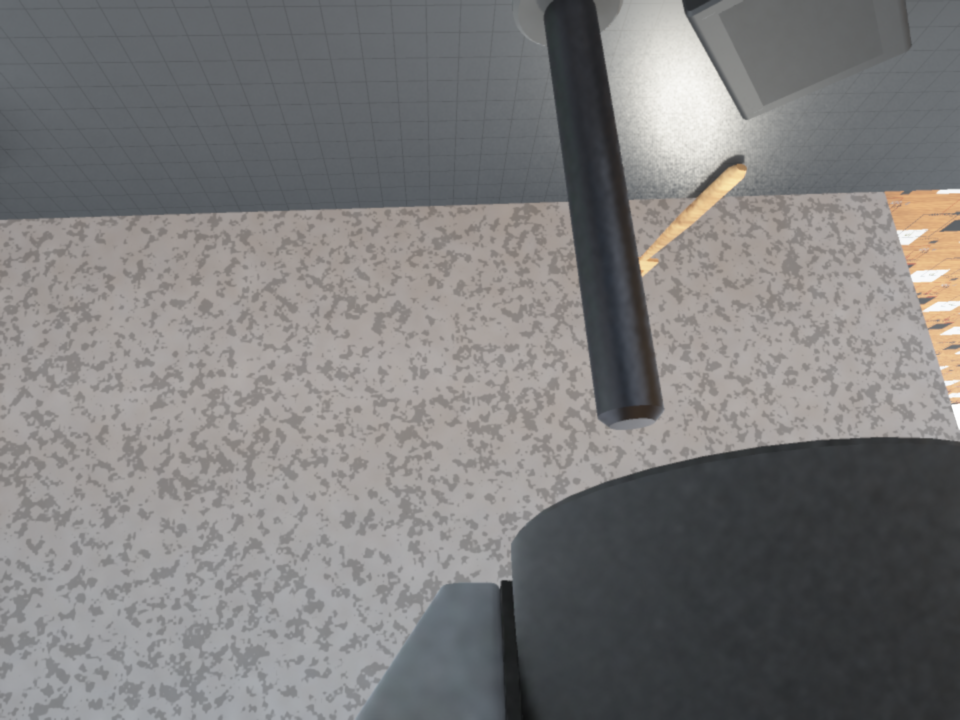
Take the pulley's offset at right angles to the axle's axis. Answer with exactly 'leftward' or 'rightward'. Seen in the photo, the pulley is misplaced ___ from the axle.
rightward
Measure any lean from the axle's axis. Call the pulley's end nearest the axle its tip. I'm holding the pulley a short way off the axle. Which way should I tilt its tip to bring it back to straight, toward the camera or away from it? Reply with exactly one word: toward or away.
toward
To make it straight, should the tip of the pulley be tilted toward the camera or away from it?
The tip should be tilted 11° toward the camera.
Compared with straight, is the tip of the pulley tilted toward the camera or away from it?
The tip is tilted 11° away from the camera.
